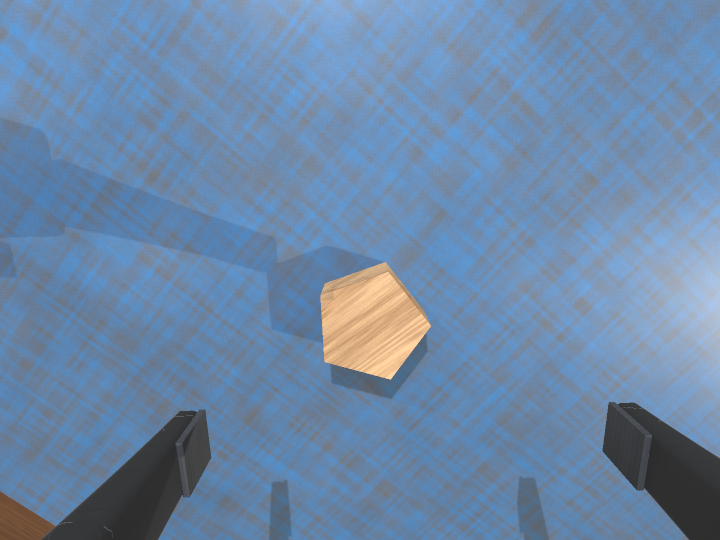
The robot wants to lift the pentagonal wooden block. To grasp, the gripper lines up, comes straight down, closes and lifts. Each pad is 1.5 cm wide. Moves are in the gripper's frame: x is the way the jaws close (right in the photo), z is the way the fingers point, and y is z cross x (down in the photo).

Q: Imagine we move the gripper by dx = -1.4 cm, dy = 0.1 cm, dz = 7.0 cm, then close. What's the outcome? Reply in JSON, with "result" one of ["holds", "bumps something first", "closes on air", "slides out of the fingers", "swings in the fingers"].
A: {"result": "holds"}
